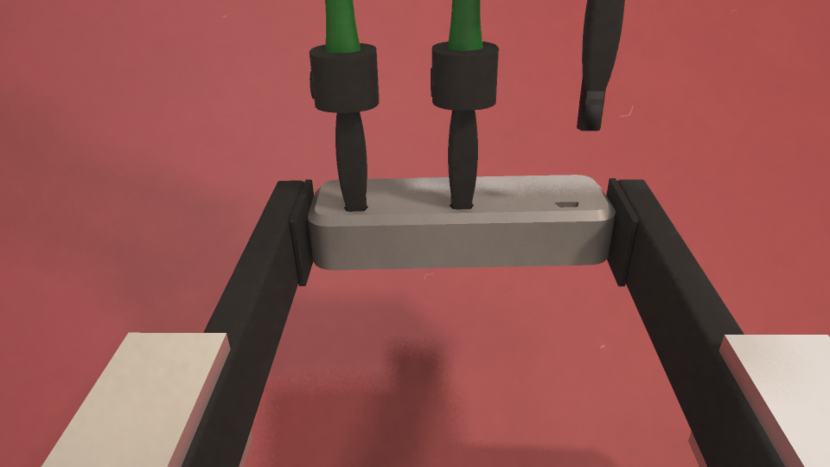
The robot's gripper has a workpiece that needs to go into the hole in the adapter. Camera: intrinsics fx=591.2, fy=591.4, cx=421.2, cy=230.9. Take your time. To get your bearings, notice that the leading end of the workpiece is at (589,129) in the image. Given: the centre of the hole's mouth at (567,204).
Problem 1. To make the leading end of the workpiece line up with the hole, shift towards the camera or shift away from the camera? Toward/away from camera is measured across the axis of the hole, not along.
Away

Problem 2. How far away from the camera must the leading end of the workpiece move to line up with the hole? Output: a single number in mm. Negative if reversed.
5.8

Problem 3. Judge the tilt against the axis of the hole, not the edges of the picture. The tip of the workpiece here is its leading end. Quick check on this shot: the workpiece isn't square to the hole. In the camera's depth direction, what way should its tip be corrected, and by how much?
Away from the camera, 2°

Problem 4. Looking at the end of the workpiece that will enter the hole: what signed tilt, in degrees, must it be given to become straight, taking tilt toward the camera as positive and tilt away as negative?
-2°

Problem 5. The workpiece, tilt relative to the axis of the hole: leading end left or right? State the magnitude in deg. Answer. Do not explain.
0°

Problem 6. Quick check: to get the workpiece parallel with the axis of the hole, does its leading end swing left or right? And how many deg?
0°

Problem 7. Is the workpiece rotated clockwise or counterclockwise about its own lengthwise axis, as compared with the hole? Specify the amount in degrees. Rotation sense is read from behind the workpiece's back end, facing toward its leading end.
0°
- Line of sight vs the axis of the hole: 63°
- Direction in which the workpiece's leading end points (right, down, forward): [0.01, 0.88, 0.47]

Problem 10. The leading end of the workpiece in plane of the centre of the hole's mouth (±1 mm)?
No
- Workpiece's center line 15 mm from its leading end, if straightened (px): (597,66)
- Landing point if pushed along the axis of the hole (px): (577,215)
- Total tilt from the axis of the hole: 2°
